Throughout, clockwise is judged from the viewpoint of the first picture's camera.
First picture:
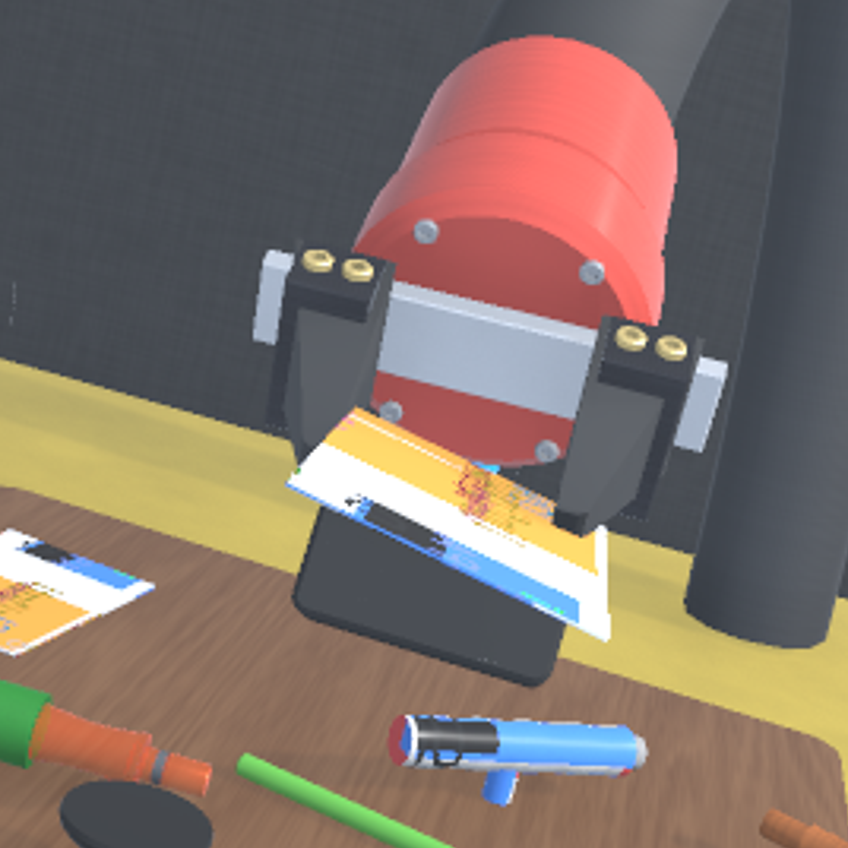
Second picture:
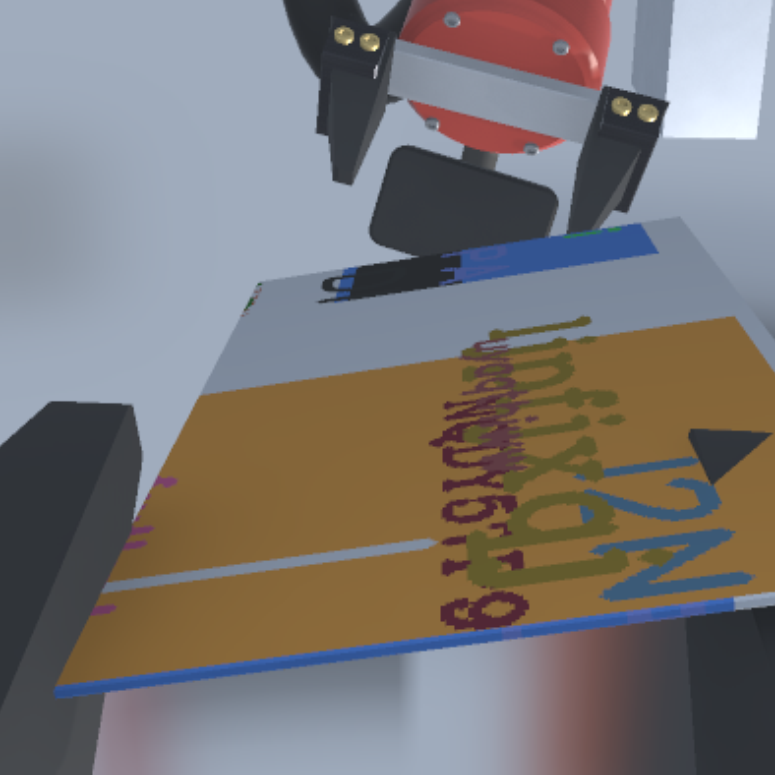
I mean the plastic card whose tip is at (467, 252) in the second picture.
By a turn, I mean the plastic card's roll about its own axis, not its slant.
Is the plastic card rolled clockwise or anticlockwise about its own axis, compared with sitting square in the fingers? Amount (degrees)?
clockwise, 11.9 degrees

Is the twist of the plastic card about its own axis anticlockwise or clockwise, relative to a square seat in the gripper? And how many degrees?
clockwise, 11.9 degrees
